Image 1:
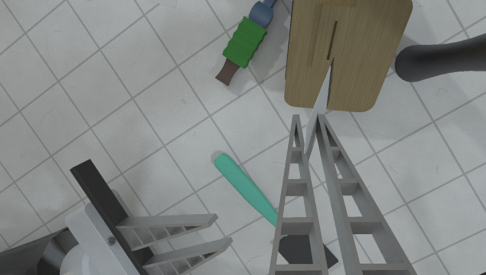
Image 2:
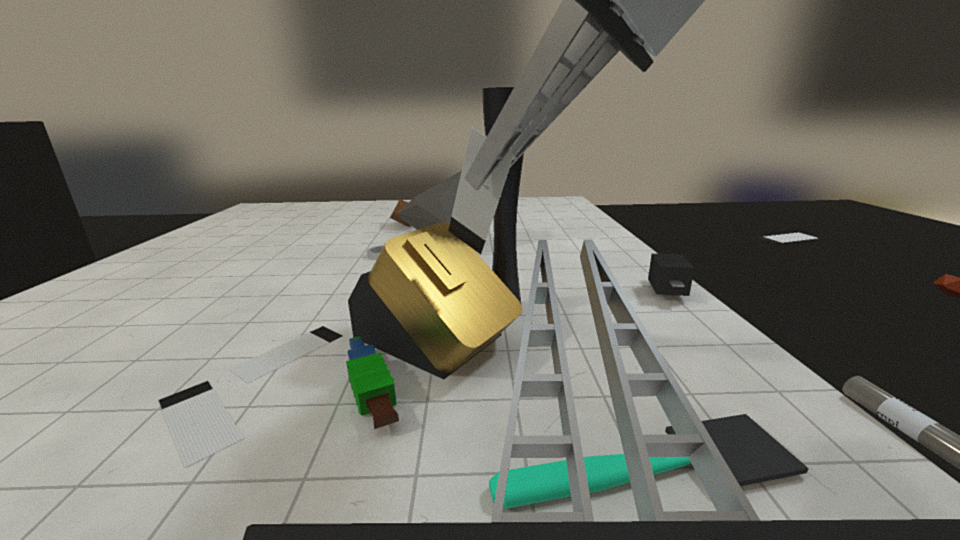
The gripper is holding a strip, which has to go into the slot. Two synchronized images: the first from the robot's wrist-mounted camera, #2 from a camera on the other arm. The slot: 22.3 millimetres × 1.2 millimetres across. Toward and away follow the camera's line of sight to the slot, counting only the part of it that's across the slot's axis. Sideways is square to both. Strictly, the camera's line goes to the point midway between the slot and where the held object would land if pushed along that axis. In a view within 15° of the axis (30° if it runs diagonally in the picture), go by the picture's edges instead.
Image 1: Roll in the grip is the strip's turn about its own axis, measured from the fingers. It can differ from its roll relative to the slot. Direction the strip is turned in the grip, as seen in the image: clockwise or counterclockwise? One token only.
counterclockwise
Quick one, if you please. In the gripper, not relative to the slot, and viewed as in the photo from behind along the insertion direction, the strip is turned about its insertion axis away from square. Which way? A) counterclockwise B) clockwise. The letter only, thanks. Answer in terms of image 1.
A
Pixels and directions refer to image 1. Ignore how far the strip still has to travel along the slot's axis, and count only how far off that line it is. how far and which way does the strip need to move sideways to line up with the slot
1.4 mm right
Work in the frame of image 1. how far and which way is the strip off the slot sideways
1.4 mm left
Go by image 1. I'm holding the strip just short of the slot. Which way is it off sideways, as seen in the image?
Left.
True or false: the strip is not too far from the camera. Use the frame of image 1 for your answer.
False
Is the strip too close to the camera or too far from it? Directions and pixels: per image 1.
Too far
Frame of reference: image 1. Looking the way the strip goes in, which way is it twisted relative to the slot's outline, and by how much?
Counterclockwise, 5.9°
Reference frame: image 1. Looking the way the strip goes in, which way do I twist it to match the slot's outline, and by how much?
Clockwise, 5.9°
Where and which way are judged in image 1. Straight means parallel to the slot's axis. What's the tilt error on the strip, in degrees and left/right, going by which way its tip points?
10.2° right
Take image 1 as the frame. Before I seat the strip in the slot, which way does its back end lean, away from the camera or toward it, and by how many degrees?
Toward the camera, by 13.6 degrees.
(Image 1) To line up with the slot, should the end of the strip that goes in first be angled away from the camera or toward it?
toward
